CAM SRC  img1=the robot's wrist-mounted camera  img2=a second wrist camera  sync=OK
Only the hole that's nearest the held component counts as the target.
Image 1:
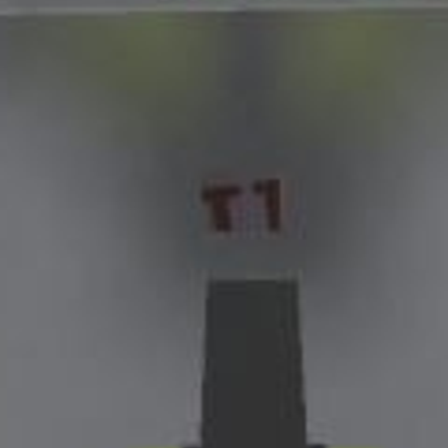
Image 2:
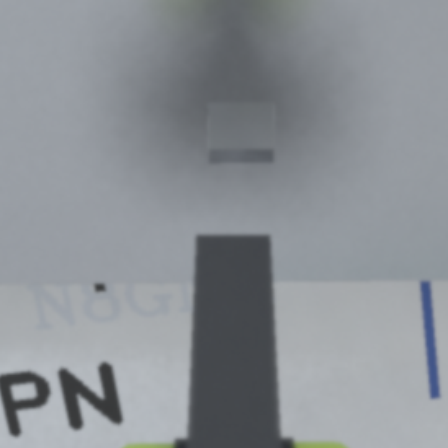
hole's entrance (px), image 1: [241, 209]
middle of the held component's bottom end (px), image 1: [252, 321]
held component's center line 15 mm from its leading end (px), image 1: [253, 398]
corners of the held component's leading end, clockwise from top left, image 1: [206, 280], [297, 279], [297, 362], [208, 363]
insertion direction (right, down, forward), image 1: [0.03, -0.37, 0.93]
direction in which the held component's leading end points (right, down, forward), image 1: [0.03, -0.37, 0.93]
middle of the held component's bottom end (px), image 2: [233, 267]
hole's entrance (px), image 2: [241, 133]
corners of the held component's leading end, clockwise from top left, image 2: [195, 234], [270, 234], [270, 299], [197, 299]
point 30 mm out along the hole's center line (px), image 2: [243, 245]
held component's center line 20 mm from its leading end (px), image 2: [233, 368]
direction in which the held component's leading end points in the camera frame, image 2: [-0.04, -0.47, 0.88]
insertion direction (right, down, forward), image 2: [-0.04, -0.47, 0.88]
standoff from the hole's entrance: 31.8 mm
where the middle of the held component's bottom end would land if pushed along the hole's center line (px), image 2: [232, 145]
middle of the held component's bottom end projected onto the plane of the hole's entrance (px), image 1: [251, 193]

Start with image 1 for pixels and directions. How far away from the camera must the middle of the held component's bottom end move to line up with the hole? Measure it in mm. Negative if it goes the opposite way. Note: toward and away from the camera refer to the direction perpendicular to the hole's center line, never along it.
1.7

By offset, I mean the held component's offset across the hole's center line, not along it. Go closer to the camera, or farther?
Farther.

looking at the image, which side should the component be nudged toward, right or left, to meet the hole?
left

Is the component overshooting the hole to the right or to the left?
right

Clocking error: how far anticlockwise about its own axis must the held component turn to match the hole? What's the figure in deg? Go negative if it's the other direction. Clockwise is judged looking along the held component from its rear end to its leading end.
0
